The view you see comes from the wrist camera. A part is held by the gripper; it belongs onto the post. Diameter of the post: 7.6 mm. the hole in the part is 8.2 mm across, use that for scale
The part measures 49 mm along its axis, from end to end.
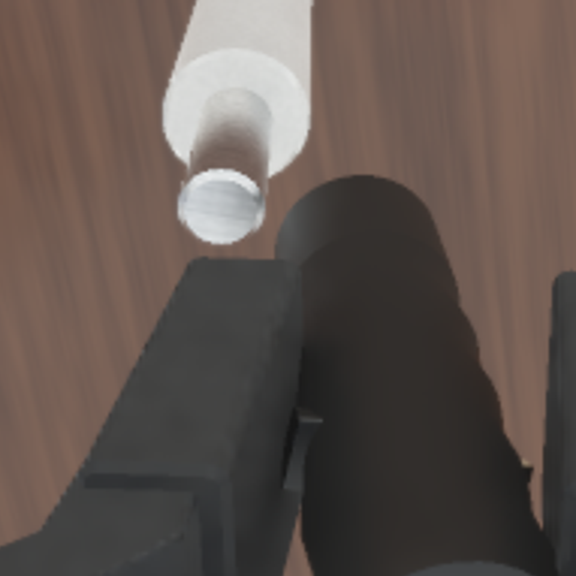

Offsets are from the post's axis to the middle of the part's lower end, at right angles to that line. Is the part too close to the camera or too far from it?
Too far

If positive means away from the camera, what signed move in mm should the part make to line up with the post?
-3.0 mm

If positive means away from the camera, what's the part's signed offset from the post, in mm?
+3.0 mm

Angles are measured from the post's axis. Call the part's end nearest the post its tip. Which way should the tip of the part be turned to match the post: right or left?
Right

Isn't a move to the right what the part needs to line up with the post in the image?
No

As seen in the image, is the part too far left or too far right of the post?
Too far right

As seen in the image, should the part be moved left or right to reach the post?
Left
